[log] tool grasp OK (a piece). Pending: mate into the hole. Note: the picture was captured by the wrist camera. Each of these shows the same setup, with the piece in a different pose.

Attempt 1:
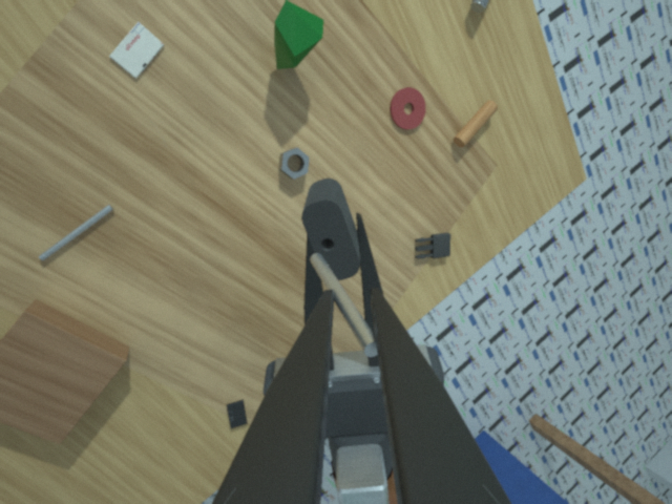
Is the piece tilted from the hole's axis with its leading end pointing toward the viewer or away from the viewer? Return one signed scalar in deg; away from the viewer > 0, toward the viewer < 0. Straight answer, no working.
3
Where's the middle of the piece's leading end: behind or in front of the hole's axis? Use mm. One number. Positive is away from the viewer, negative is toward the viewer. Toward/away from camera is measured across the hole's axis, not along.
-3.0
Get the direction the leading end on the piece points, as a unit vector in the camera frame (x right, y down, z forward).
[-0.30, -0.40, 0.87]

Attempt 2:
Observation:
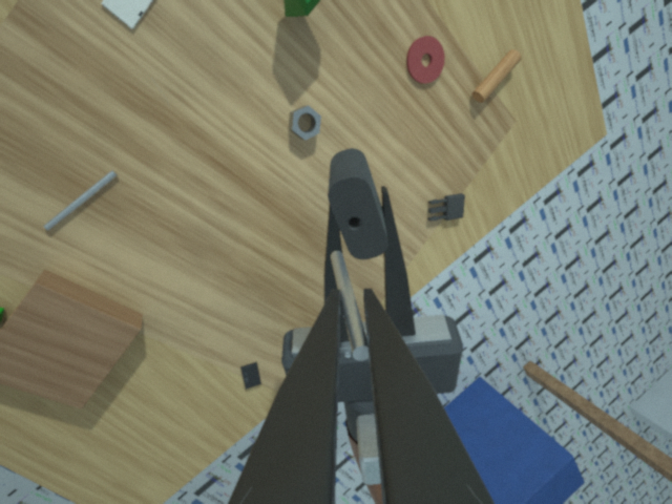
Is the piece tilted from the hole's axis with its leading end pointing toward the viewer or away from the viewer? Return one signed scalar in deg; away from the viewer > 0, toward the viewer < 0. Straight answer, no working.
7
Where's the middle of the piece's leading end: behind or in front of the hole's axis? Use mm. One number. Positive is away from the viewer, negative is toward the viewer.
7.3
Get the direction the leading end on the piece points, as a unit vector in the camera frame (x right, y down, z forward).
[-0.11, -0.43, 0.90]

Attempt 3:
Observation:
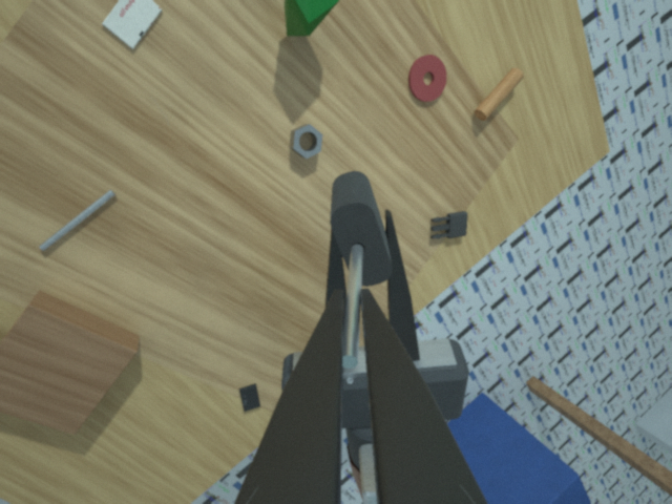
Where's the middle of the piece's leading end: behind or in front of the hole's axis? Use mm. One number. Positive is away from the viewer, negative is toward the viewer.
-2.8
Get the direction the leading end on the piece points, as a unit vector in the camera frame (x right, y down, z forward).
[0.08, -0.52, 0.85]

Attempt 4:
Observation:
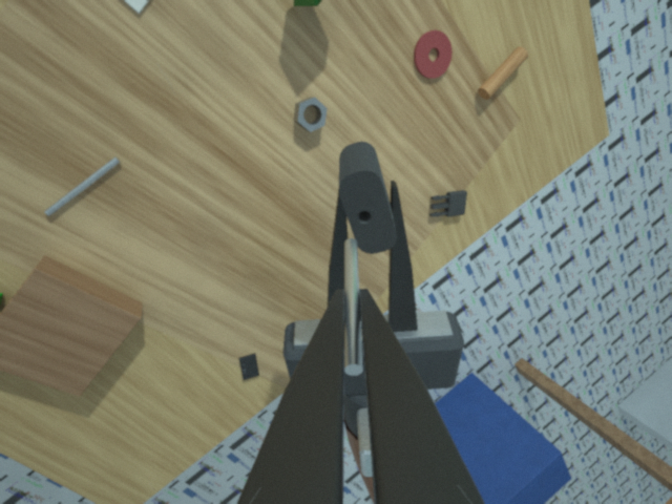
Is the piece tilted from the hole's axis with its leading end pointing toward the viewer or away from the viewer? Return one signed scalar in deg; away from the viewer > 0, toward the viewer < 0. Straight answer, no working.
-3
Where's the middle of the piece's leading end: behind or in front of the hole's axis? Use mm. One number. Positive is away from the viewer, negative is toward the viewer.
2.8
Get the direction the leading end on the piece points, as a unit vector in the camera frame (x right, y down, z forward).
[0.02, -0.60, 0.80]

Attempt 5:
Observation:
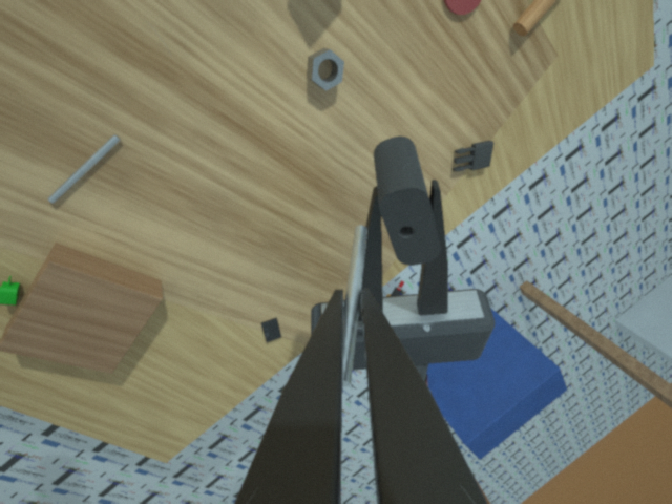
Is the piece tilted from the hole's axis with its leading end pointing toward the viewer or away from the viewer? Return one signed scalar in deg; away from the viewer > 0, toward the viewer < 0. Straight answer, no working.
-6
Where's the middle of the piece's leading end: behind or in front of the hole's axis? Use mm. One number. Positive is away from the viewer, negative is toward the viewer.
-5.5
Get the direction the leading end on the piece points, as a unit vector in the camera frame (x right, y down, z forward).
[0.13, -0.78, 0.61]
